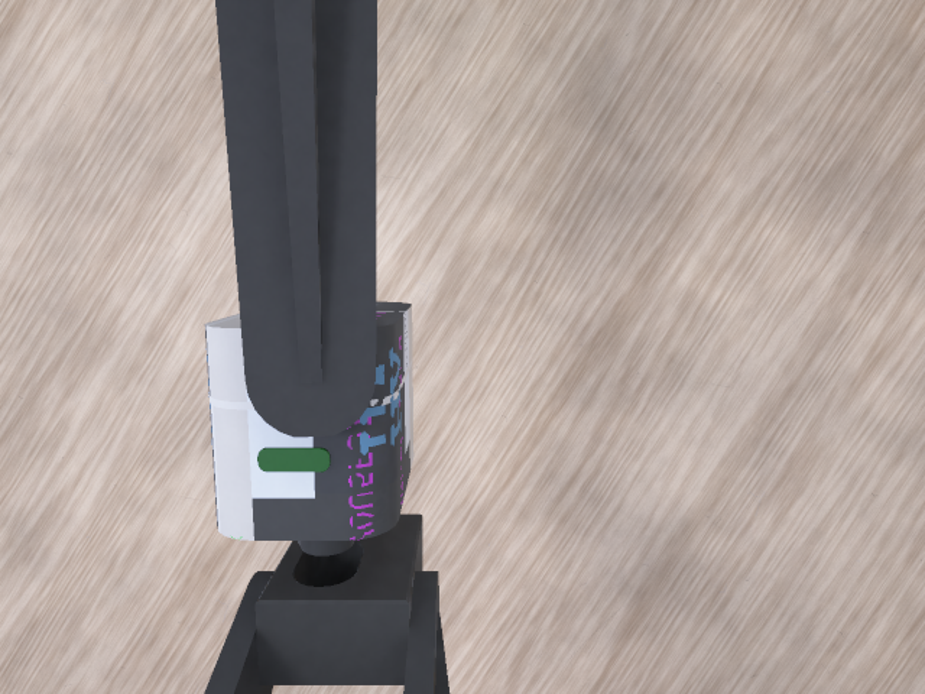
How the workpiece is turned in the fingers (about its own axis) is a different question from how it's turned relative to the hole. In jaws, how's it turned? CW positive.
+9°
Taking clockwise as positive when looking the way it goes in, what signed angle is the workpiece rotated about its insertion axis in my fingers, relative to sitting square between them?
9°
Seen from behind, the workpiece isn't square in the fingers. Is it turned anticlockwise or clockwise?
clockwise
